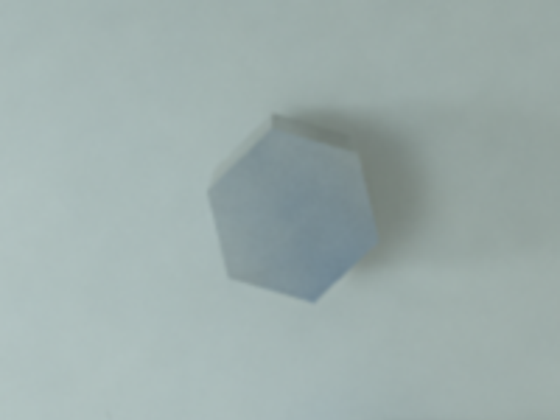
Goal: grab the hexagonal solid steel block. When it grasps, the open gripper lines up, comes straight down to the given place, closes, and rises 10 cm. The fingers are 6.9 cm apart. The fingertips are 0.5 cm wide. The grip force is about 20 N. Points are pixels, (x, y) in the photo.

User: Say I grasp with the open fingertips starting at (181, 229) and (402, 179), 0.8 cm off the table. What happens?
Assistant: It's held firmly, and lifts cleanly.
